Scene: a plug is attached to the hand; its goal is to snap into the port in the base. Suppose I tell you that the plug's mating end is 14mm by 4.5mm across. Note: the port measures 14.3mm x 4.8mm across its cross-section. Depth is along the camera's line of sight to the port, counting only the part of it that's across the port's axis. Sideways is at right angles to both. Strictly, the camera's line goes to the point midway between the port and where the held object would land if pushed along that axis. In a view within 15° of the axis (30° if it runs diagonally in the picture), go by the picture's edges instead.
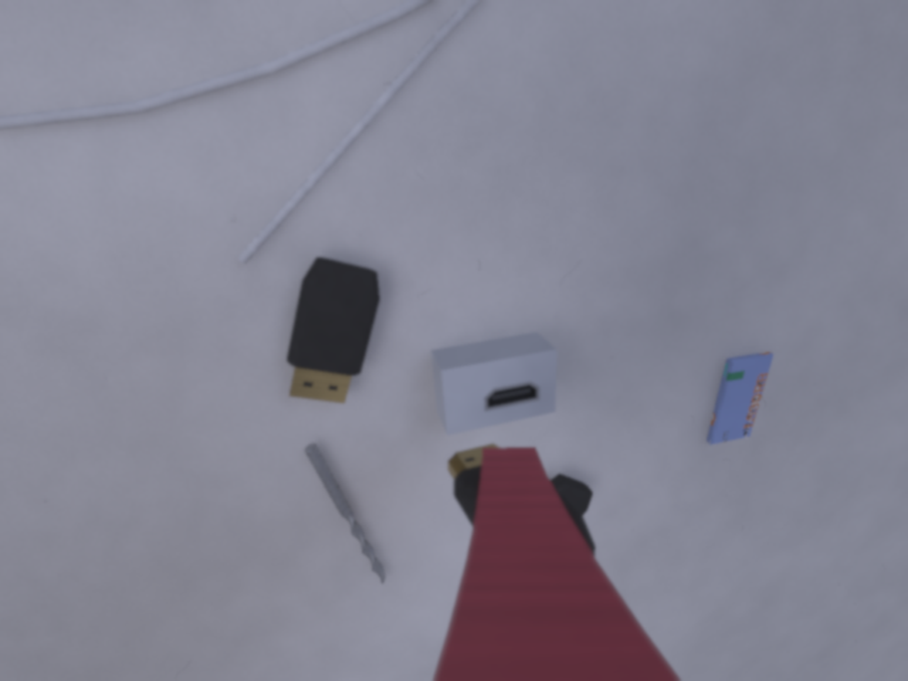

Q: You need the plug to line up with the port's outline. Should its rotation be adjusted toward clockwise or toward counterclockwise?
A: It should be adjusted toward counterclockwise.
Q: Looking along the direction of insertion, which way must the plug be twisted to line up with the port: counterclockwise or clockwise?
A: counterclockwise
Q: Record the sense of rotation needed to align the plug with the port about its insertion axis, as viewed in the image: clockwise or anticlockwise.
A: anticlockwise
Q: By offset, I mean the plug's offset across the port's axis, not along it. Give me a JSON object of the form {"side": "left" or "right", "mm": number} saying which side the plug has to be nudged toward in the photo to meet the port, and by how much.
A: {"side": "right", "mm": 16}
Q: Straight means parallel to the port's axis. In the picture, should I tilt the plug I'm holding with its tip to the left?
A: No
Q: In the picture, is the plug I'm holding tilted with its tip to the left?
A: Yes
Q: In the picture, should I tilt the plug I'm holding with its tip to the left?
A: No
